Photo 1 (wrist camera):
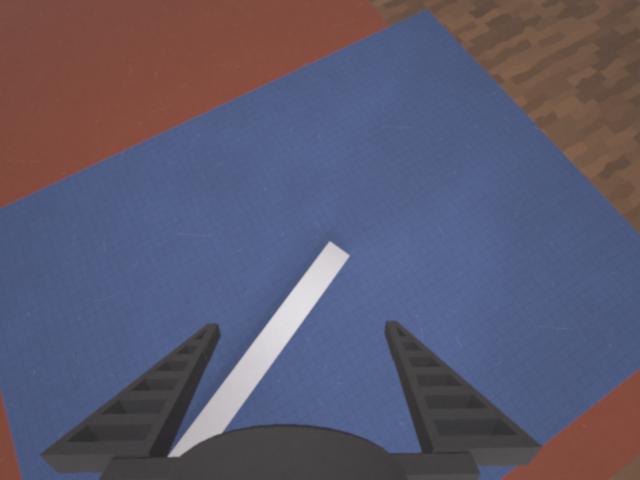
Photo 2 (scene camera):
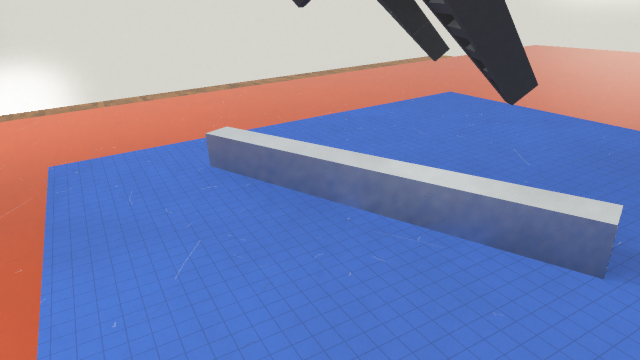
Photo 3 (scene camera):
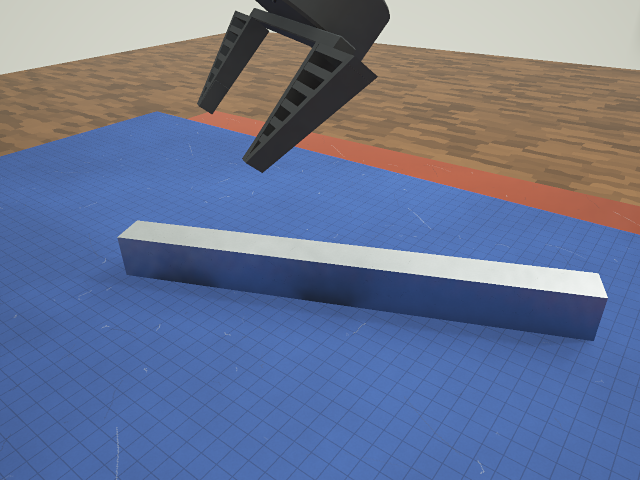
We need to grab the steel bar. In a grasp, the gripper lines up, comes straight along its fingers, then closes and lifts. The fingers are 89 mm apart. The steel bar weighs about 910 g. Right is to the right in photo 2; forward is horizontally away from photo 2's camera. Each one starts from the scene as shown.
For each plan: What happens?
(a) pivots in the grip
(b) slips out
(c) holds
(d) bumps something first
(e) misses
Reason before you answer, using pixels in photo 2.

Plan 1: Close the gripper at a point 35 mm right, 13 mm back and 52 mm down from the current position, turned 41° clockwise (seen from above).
Open fingertips: (517, 241) and (581, 165)
Their height above the table: 27 mm
Way in: clear.
The fingers overlap it by 1 mm from their tips.
They meet a corner or a slope.
That's too steep for friction to hold.
Answer: b

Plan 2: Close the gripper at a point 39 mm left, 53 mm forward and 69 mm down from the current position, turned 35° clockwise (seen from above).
Open fingertips: (319, 211) and (397, 157)
Their height above the table: 10 mm
Way in: clear.
The fingers overlap it by 23 mm from their tips.
Width at the pads: 20 mm
Once gripped, the pads press on it head-on.
Weight: about 910 g
Center of mass: (359, 180)
The pads can hold that.
Answer: c
